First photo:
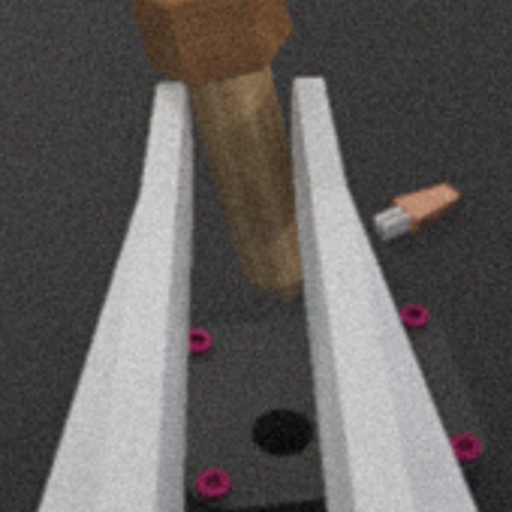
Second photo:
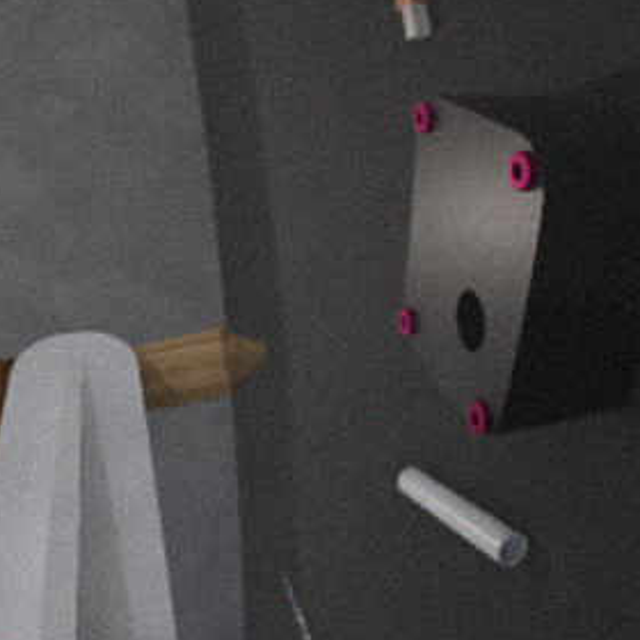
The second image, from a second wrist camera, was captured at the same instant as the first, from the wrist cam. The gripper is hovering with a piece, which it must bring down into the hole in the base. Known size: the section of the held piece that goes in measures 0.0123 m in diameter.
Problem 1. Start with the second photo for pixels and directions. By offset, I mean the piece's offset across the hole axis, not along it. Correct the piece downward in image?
No

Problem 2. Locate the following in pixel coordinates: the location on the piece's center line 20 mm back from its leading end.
[158, 376]

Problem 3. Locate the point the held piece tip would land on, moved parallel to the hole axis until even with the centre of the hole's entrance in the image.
[478, 327]

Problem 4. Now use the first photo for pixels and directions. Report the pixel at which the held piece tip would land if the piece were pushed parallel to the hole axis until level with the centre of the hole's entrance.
[287, 444]

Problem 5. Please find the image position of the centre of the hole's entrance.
[282, 432]

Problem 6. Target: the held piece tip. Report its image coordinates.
[287, 294]

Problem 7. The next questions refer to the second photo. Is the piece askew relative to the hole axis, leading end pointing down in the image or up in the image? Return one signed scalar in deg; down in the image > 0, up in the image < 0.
-7.2

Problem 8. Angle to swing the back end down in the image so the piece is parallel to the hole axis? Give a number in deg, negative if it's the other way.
-7.2

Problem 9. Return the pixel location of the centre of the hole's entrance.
[470, 320]

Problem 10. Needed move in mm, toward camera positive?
-3 mm

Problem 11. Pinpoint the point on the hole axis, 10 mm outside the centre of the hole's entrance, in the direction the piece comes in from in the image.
[426, 326]

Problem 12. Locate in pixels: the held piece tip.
[265, 352]

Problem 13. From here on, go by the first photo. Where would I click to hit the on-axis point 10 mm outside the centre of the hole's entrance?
[282, 402]

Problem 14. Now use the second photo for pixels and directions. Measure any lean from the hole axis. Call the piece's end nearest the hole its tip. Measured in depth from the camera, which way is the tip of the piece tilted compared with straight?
Toward the camera

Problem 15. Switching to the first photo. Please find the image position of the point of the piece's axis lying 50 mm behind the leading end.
[217, 36]

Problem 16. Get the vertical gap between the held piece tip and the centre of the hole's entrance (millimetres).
44 mm

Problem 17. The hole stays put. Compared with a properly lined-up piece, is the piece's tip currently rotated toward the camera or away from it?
The tip is rotated 2.2° toward the camera.
